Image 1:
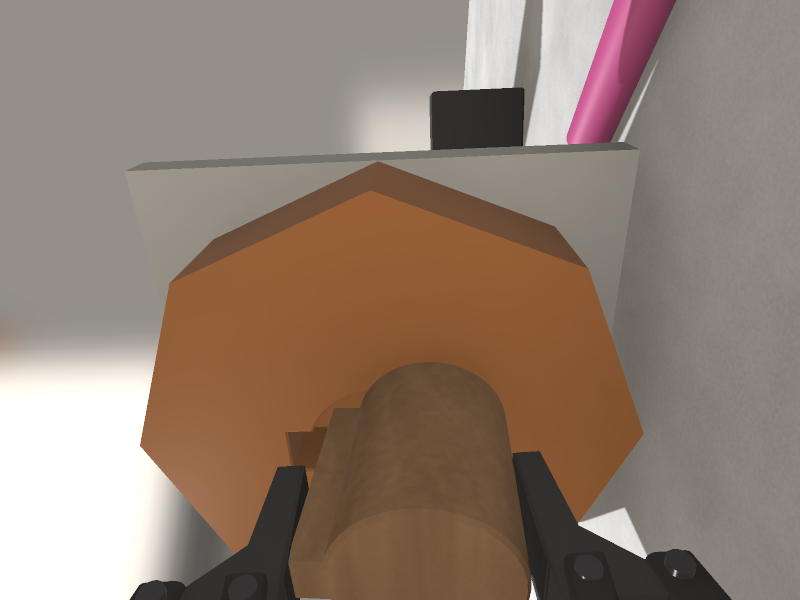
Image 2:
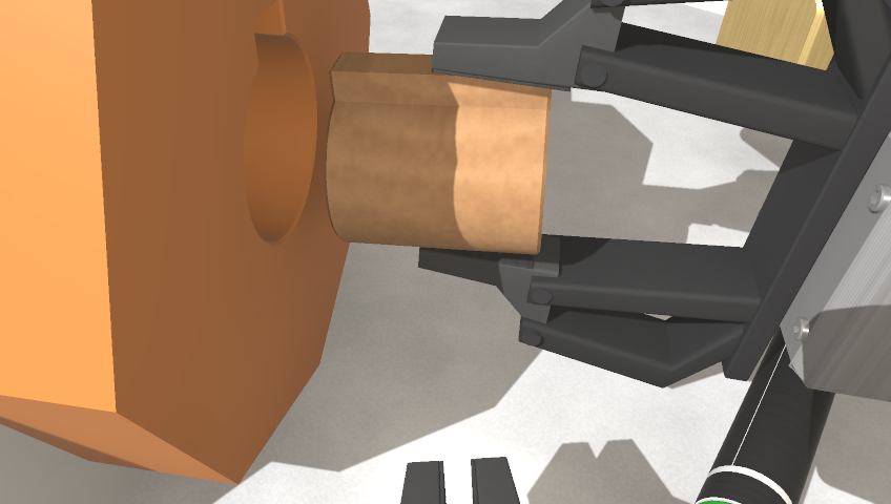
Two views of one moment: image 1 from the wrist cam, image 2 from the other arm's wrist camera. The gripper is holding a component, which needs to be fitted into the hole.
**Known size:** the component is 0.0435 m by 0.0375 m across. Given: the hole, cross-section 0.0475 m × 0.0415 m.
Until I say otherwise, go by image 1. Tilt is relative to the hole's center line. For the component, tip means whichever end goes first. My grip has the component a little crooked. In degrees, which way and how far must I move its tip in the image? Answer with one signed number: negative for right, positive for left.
4°

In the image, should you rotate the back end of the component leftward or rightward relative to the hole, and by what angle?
Rightward, 4°

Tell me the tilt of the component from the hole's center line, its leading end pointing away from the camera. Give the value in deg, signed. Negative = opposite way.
0

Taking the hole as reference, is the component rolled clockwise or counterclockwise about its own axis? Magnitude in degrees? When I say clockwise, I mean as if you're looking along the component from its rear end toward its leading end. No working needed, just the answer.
0 degrees

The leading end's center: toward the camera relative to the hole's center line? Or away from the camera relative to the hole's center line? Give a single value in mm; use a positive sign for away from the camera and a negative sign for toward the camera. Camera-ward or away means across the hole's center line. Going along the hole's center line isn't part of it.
-16.7
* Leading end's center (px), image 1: (431, 422)
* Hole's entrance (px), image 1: (383, 450)
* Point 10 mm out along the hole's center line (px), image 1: (382, 476)
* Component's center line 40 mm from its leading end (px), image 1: (426, 559)
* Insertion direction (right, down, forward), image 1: [0.02, -0.44, 0.90]
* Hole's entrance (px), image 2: (285, 141)
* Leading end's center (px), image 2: (347, 161)
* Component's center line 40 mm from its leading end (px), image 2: (519, 170)
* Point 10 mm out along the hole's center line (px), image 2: (333, 147)
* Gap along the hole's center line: 8.0 mm
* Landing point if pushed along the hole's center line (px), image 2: (314, 158)
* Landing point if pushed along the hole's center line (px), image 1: (430, 402)
